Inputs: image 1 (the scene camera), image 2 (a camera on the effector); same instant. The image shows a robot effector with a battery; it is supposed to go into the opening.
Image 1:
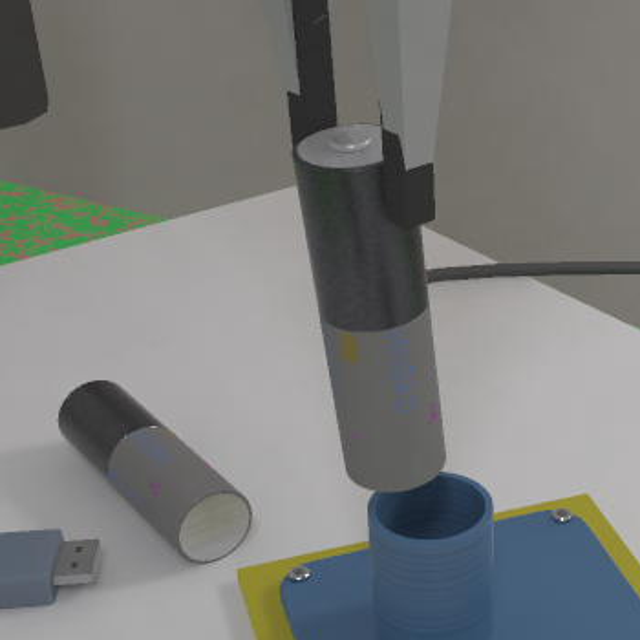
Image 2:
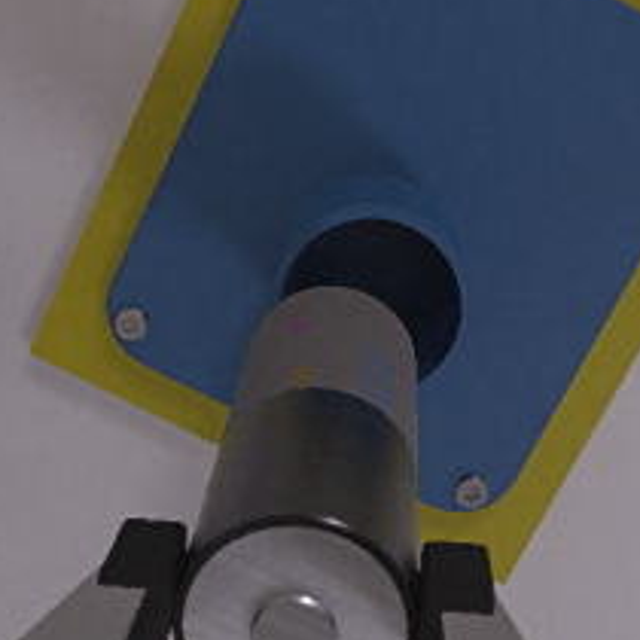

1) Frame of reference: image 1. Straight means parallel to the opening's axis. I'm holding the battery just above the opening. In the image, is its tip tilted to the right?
Yes
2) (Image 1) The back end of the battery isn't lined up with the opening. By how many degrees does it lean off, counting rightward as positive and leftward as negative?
-4°
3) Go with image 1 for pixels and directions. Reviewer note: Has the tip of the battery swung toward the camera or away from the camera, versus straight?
The tip has swung 3° away from the camera.
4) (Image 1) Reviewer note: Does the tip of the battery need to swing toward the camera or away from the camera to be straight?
The tip needs to swing 3° toward the camera.
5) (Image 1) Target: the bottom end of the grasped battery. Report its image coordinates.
(396, 462)
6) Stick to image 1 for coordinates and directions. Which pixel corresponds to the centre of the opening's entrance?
(430, 506)
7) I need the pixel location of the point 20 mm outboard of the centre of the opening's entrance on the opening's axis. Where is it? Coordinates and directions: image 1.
(427, 427)
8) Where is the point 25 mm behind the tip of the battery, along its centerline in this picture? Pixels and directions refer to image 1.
(381, 361)
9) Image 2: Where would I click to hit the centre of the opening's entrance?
(370, 309)
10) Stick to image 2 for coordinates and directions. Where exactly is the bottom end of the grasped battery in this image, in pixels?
(331, 366)
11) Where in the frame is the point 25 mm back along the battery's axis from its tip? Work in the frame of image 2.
(321, 438)
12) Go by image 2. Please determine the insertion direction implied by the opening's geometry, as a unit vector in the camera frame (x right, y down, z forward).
[0.07, -0.30, 0.95]
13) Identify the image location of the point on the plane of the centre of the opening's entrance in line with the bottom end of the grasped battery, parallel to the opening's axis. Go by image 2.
(335, 346)
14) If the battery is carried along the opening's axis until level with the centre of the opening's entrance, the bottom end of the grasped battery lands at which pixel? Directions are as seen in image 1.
(398, 507)
